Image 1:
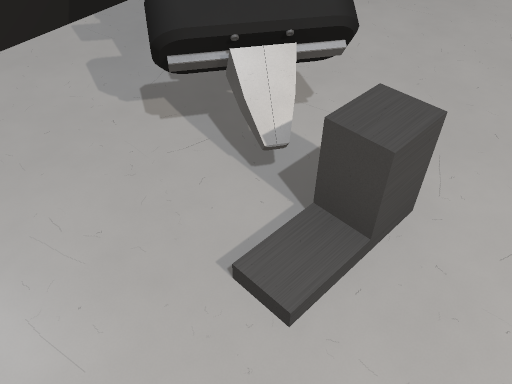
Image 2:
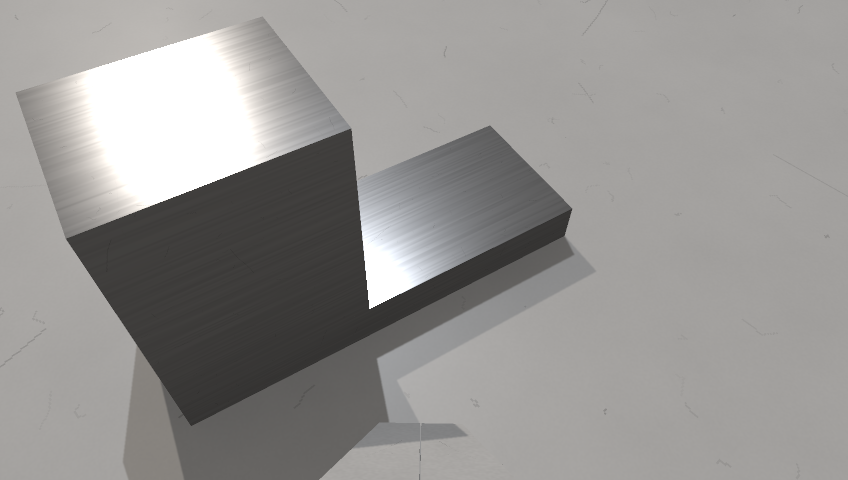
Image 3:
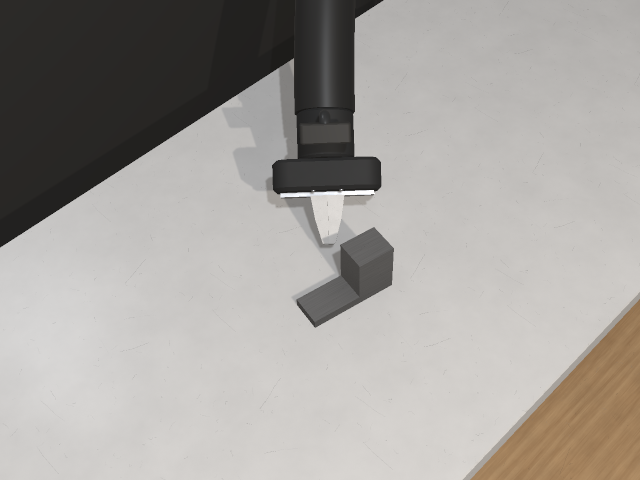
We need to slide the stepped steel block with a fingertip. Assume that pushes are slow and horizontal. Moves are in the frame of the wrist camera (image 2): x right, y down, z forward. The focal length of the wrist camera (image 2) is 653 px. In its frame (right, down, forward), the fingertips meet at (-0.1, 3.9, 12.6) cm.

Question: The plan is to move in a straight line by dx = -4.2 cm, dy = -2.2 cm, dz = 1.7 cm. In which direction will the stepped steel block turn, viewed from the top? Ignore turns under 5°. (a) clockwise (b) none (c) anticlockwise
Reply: a

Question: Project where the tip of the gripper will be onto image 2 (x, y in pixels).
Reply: (229, 315)
